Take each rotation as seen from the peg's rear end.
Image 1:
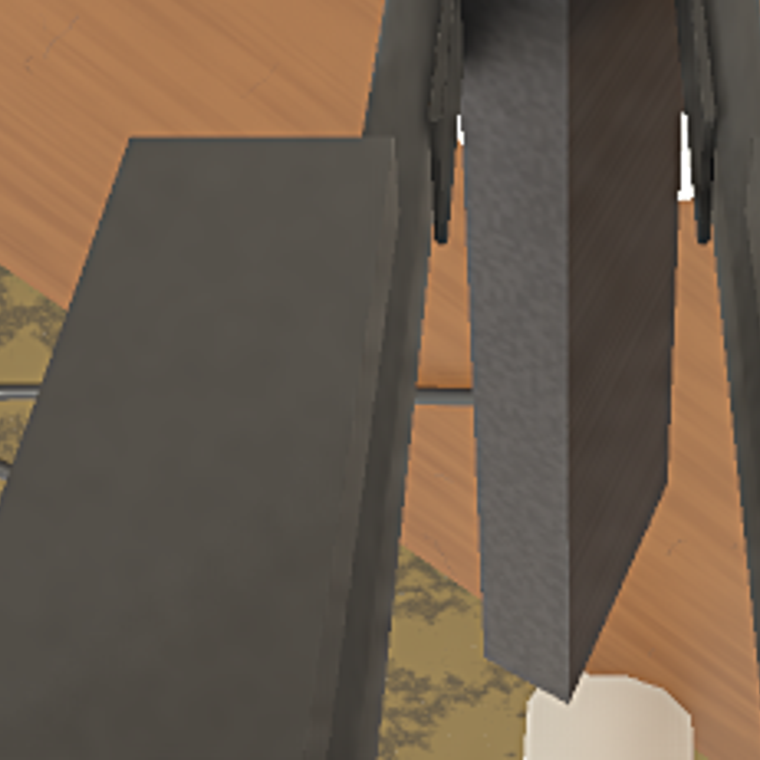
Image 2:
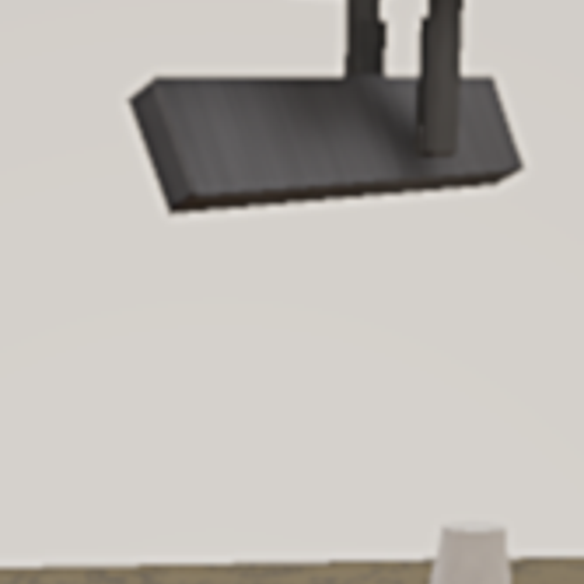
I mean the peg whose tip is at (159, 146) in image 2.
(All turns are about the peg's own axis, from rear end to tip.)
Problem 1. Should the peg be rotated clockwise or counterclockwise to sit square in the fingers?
Counterclockwise
